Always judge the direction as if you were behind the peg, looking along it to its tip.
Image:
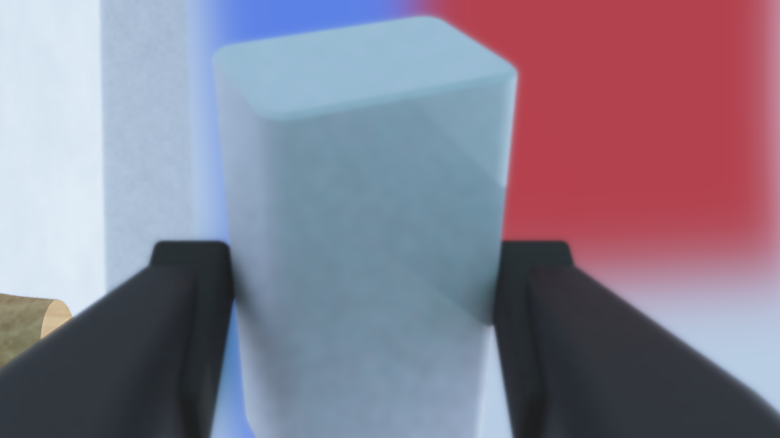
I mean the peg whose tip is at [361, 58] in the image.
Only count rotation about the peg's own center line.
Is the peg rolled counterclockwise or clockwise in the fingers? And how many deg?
24 degrees clockwise

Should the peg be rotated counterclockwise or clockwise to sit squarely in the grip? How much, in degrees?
24 degrees counterclockwise

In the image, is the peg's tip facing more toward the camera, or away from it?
toward
